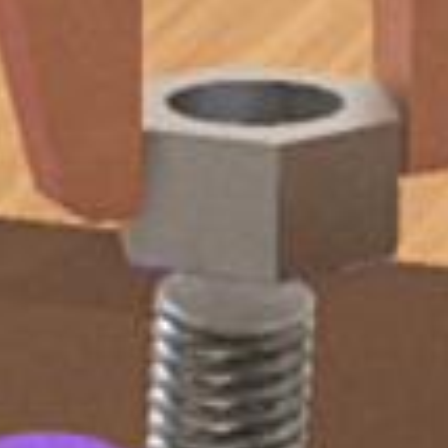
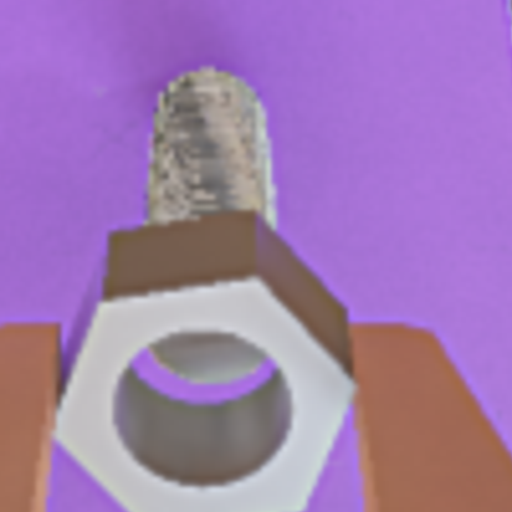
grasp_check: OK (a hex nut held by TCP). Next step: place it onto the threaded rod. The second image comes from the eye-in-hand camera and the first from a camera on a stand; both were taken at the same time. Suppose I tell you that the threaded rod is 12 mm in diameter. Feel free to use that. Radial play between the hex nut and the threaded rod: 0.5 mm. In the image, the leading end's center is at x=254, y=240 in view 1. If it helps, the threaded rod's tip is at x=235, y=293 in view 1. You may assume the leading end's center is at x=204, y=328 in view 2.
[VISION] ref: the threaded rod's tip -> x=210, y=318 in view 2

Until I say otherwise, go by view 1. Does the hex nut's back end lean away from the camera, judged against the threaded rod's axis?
yes
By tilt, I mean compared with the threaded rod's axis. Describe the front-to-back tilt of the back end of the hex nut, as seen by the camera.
Leaning away from the camera
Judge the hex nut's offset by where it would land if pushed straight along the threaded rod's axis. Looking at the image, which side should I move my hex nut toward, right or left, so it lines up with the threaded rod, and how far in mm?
Left, 1.1 mm
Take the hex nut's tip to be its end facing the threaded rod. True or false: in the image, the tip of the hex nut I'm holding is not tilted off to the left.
True
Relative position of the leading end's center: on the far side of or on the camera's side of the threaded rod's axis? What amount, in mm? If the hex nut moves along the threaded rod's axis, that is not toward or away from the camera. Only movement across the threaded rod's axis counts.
camera's side, 0.9 mm
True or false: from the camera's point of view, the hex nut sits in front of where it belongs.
True
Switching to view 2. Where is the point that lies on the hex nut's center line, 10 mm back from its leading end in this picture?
x=202, y=407
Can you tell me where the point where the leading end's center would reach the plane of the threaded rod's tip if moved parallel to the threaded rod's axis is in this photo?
x=204, y=302
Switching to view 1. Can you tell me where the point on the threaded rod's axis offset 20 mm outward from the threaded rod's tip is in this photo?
x=252, y=33
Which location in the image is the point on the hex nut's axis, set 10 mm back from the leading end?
x=255, y=104
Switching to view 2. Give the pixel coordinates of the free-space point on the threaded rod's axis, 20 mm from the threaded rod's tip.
x=211, y=446
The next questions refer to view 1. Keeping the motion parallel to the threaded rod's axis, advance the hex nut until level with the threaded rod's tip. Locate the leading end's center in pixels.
x=250, y=299
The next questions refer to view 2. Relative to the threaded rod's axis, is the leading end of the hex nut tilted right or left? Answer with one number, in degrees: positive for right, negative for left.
1
